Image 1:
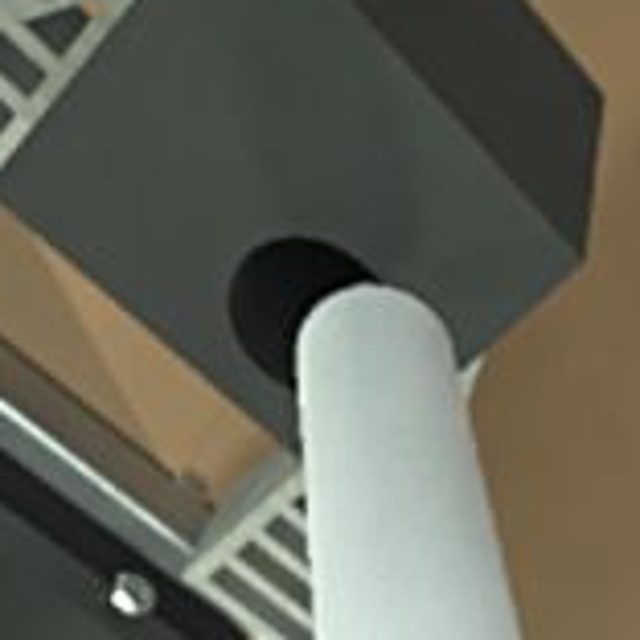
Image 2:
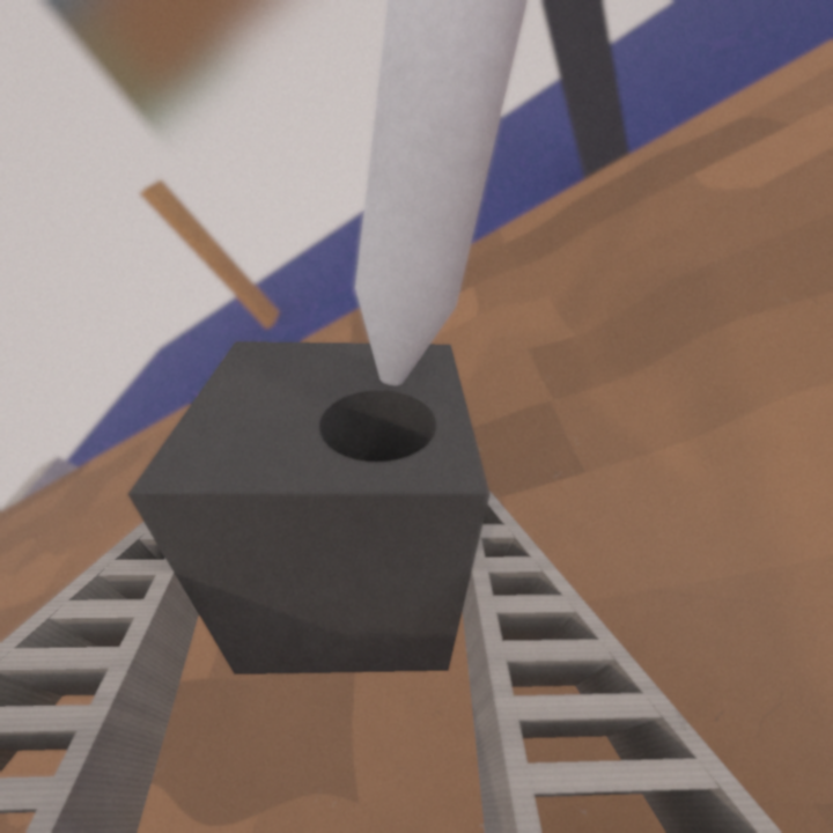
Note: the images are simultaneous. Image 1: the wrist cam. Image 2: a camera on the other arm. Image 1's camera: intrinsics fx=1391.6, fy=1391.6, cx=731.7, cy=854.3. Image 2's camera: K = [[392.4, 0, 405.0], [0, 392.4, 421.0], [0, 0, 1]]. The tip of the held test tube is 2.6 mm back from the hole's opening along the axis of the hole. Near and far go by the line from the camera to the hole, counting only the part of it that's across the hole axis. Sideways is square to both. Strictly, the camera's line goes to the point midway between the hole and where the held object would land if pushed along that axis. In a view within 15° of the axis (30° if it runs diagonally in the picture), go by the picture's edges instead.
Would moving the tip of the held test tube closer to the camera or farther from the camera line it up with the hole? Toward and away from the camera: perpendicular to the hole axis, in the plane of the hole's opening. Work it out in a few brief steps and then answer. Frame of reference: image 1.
Image 1: leading end at (368, 302), hole at (312, 320)
Image 2: leading end at (391, 380), hole at (378, 422)
Let g be the gap along the axis, d the offset away from image 1's camera, and s the offset to the right in image 1
s ≈ 3.9 mm
In image 1 it looks -3.8 mm out along the axis: 0.46 g + 0.89 d - 0.03 s = -3.8
In image 2 it looks 6.0 mm out along the axis: 0.79 g - 0.58 d + 0.18 s = 6.0
Solving: g = 2.7 mm, d = -5.5 mm
So: Farther

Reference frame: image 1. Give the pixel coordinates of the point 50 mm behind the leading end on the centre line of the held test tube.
(415, 615)

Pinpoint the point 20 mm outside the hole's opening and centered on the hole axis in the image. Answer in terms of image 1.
(268, 422)

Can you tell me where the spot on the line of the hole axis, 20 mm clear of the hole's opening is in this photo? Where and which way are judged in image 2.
(375, 270)

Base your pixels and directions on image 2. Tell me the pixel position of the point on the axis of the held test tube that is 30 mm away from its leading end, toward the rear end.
(435, 128)

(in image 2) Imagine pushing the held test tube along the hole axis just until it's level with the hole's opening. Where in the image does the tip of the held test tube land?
(391, 395)

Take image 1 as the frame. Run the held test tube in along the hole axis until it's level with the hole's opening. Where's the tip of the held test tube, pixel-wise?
(372, 290)

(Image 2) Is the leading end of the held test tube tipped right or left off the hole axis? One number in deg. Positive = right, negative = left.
-9

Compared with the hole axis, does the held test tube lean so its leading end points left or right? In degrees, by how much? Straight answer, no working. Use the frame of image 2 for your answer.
Left, 9°

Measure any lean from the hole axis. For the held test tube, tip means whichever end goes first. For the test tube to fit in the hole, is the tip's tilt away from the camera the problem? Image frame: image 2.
No
